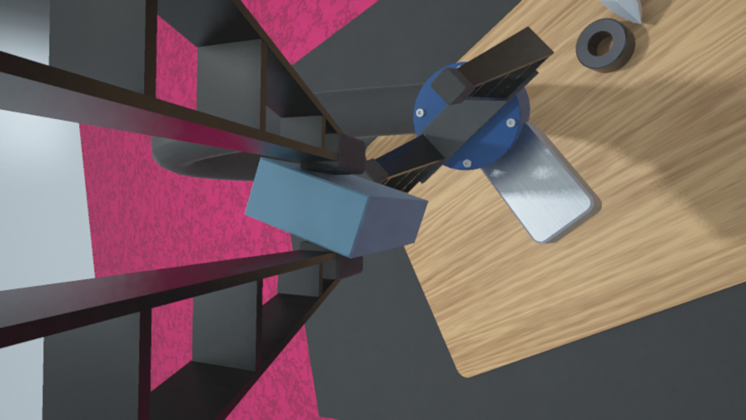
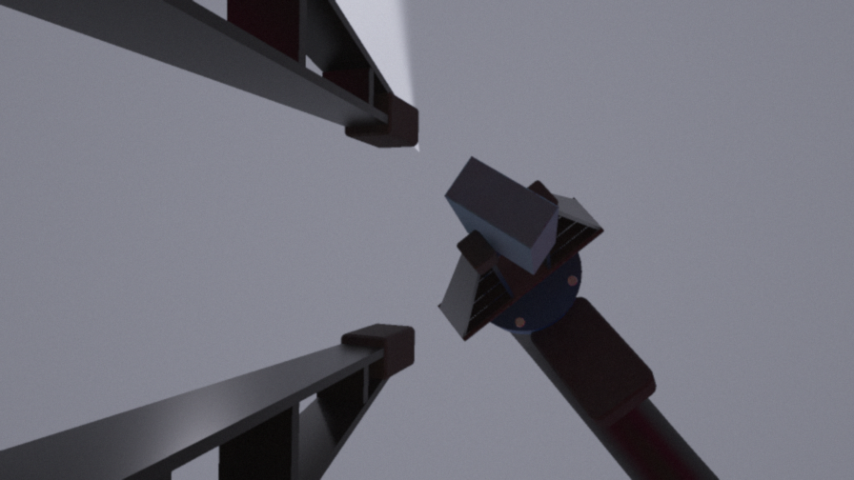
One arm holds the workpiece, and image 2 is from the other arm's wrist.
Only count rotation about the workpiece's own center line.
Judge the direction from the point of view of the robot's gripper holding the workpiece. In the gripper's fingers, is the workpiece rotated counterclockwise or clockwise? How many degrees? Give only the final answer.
Clockwise, 18°
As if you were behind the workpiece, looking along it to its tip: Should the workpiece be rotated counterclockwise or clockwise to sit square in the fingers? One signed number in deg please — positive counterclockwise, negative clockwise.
18
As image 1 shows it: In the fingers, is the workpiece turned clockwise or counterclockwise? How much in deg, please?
Clockwise, 18°
